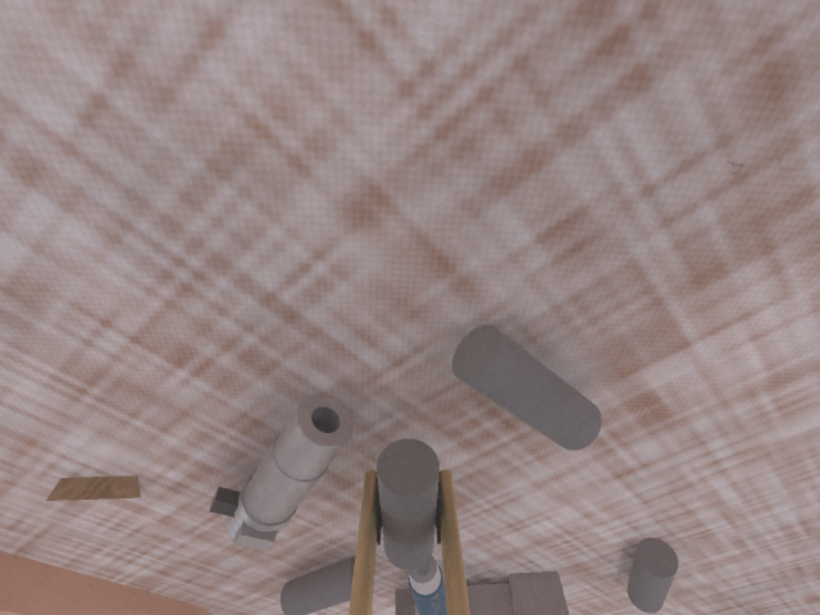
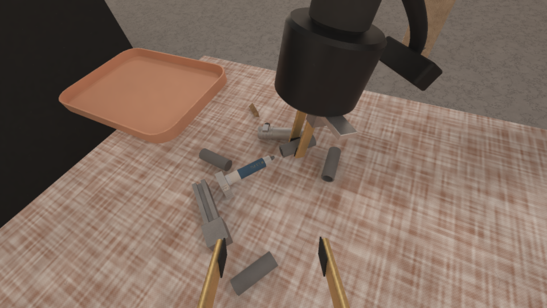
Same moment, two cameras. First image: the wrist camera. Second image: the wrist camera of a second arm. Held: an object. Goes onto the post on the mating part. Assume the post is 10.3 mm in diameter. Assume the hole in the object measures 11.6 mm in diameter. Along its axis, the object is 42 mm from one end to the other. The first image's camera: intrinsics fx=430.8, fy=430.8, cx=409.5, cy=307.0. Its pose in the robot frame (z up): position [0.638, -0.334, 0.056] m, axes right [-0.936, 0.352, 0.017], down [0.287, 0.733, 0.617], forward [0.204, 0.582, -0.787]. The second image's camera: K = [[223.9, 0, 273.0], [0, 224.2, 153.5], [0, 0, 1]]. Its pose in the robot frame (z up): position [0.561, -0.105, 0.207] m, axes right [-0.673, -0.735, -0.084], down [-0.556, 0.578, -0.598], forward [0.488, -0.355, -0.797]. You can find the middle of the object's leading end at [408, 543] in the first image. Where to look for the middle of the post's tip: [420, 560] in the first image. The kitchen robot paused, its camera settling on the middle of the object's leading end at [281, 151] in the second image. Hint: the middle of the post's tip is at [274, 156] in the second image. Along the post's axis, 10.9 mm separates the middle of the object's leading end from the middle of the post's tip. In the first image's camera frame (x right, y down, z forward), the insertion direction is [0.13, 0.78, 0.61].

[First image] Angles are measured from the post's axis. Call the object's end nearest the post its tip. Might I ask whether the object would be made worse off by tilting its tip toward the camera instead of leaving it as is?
No
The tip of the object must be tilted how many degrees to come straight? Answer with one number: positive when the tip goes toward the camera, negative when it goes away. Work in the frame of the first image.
+2°
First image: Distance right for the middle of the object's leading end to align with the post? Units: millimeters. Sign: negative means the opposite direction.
2.1
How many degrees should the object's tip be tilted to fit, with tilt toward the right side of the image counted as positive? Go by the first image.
7°
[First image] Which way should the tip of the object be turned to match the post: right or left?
Right
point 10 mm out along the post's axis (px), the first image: [417, 546]
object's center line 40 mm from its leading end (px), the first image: [408, 469]
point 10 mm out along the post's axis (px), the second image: [281, 153]
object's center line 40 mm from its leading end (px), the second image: [311, 140]
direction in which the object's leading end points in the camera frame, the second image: [-0.92, 0.35, -0.16]
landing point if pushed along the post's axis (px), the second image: [273, 155]
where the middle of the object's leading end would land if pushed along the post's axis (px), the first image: [413, 558]
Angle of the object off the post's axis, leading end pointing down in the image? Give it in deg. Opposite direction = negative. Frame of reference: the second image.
-6
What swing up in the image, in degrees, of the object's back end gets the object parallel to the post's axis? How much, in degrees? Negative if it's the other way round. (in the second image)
6
